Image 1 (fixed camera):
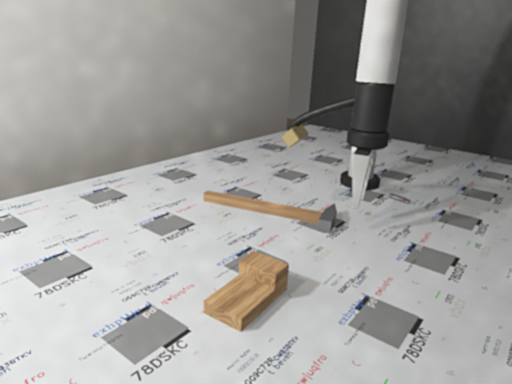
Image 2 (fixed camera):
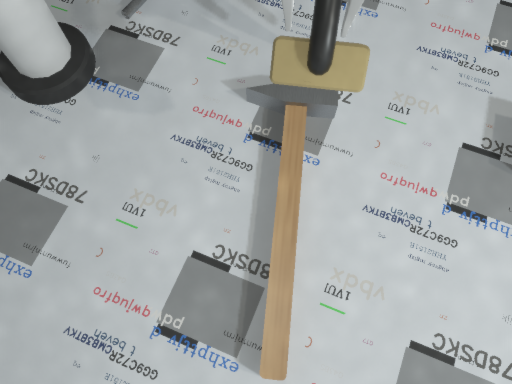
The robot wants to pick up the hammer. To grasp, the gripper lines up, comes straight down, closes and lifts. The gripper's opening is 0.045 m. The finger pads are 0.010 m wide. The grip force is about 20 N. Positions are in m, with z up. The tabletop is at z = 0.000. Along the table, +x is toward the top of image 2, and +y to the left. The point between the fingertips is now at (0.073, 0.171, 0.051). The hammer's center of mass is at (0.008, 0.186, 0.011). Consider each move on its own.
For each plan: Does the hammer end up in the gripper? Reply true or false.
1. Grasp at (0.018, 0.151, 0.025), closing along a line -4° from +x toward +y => false
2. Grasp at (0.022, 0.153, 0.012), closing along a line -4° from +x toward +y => true
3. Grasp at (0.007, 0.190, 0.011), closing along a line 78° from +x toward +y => true
